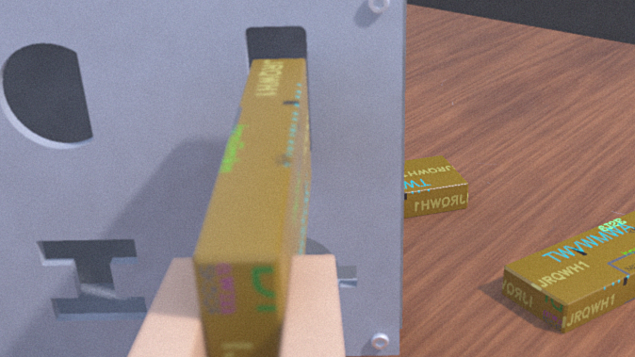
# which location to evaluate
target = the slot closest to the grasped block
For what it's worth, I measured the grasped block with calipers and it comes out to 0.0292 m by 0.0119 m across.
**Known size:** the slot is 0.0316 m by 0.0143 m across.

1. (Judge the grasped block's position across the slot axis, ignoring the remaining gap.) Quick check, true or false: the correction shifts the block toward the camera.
True

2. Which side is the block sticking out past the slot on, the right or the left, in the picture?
right

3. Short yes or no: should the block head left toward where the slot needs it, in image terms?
Yes

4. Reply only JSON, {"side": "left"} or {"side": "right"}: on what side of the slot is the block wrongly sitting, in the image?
{"side": "right"}
